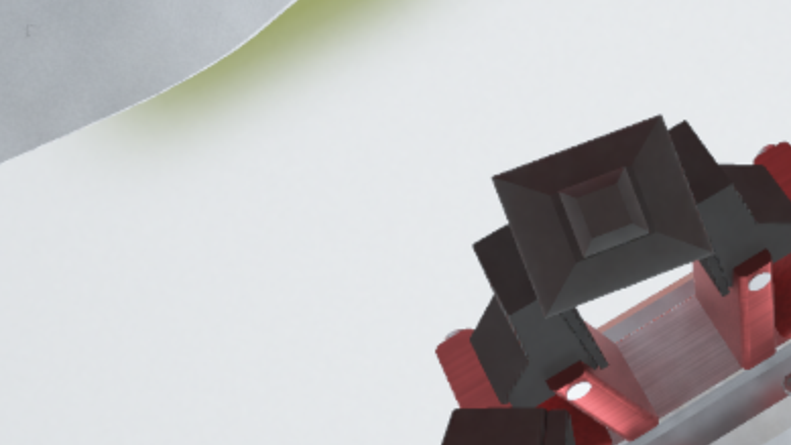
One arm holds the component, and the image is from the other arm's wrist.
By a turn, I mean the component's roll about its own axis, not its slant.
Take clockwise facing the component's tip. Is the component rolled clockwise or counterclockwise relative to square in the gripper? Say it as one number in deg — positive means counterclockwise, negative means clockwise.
-9.9
